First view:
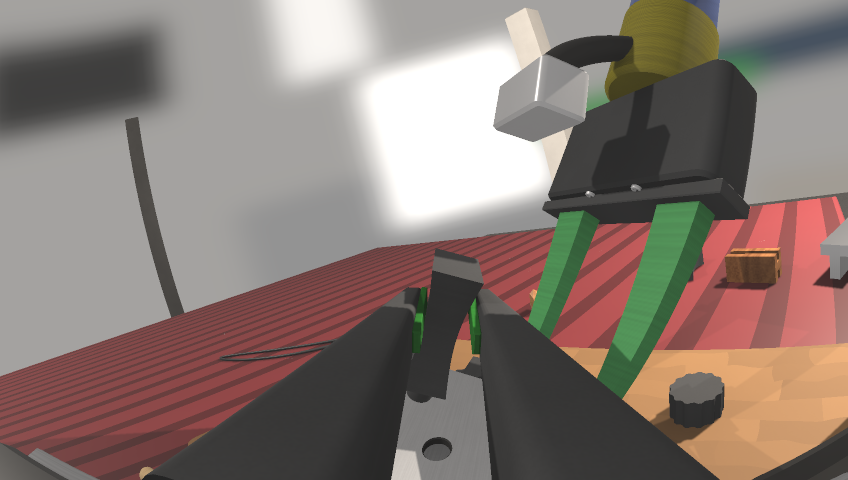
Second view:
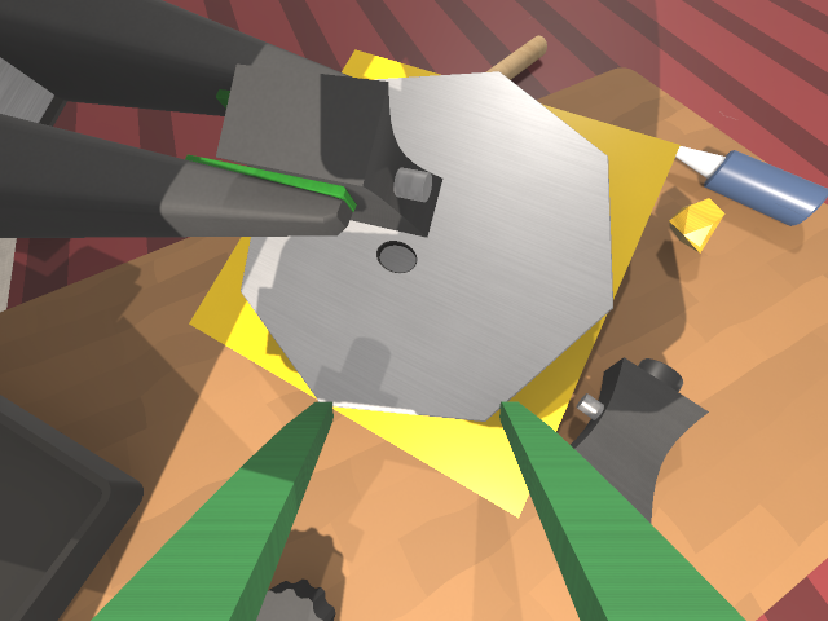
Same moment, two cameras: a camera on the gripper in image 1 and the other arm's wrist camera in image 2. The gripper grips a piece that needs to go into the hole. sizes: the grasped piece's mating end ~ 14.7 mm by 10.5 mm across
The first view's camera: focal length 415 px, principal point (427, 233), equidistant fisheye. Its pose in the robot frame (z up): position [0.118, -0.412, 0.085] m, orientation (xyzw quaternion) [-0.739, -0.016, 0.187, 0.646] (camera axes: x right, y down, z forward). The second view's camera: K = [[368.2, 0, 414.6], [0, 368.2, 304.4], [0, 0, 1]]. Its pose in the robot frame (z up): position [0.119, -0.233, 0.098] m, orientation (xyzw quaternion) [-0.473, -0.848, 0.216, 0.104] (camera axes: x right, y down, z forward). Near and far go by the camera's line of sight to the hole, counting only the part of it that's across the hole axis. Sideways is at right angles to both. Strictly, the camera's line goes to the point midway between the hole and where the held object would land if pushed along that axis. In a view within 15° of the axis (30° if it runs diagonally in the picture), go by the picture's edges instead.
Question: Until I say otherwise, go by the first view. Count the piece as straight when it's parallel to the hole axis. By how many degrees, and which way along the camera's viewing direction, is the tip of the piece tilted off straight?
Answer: 3° away from the camera

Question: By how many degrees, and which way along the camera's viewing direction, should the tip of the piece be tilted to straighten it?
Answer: 3° toward the camera
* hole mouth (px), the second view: (396, 256)
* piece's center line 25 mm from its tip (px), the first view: (436, 336)

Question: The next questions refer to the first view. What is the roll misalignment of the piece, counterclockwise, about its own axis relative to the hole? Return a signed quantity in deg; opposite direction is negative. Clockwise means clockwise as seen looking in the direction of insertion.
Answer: 9

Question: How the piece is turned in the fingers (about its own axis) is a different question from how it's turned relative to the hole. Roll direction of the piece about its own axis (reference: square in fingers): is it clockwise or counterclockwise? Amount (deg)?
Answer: 0°
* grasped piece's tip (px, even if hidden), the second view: (396, 206)
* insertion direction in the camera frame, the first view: [-0.01, 0.99, 0.16]
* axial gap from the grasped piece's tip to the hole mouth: 25.2 mm
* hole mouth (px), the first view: (437, 448)
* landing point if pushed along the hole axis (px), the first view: (418, 443)

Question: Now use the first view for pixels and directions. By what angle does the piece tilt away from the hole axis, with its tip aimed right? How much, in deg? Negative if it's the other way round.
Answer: -14
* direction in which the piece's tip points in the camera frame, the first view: [-0.25, 0.95, 0.20]
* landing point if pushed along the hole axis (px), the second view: (410, 239)
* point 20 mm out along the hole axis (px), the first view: (438, 408)
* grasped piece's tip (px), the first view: (419, 392)

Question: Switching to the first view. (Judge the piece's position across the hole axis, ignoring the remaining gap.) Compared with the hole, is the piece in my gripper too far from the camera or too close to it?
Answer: It's too far from the camera.

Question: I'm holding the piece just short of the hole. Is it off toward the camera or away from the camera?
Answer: It's off away from the camera.
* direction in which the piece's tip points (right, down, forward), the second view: [0.26, 0.01, 0.96]
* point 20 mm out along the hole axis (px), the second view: (383, 234)
